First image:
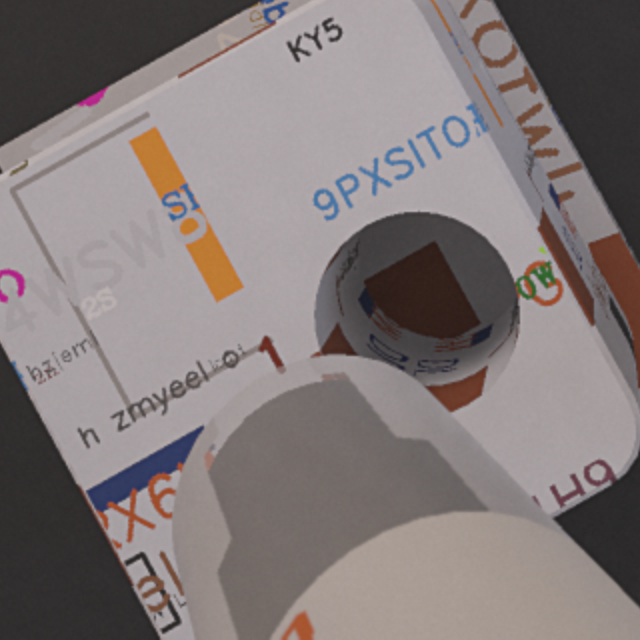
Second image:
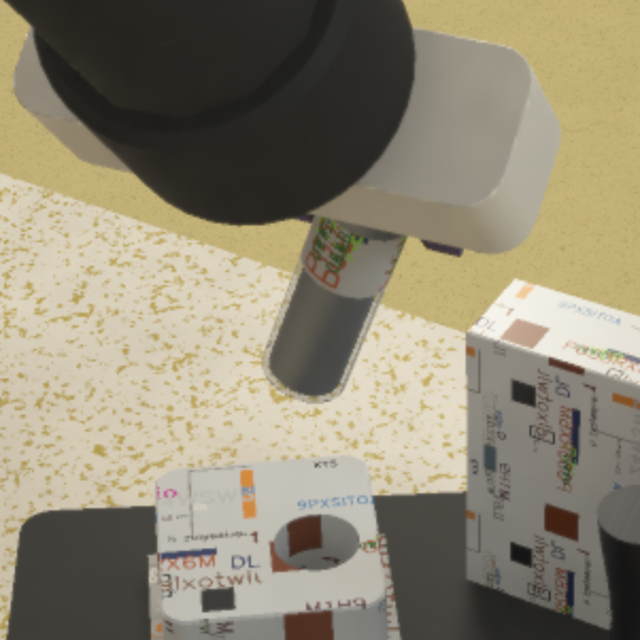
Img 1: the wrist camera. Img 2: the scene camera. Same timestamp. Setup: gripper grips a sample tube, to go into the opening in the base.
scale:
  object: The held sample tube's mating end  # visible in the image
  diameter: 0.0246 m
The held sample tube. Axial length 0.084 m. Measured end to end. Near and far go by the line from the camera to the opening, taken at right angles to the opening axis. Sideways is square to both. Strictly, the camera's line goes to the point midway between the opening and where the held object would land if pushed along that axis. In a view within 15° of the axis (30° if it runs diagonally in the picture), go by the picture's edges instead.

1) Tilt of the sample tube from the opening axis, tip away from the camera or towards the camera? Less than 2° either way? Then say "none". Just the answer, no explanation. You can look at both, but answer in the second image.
Away
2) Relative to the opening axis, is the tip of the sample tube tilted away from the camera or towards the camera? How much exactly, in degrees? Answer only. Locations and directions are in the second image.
Away, 8°
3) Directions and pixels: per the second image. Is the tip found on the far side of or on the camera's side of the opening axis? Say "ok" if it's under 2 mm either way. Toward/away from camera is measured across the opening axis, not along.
ok
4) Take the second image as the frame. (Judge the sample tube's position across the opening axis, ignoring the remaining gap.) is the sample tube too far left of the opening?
yes
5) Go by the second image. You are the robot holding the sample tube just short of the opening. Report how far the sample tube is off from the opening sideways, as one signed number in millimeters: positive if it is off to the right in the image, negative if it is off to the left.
-1.0 mm
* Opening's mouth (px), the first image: [417, 315]
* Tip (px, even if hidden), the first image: [323, 503]
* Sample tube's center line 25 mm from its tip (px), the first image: [388, 620]
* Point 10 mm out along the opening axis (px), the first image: [407, 336]
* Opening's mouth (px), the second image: [316, 541]
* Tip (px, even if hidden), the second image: [303, 373]
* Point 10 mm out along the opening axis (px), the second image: [315, 516]
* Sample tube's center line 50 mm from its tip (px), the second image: [354, 242]
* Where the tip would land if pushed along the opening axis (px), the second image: [313, 540]
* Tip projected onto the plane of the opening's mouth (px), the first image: [408, 314]
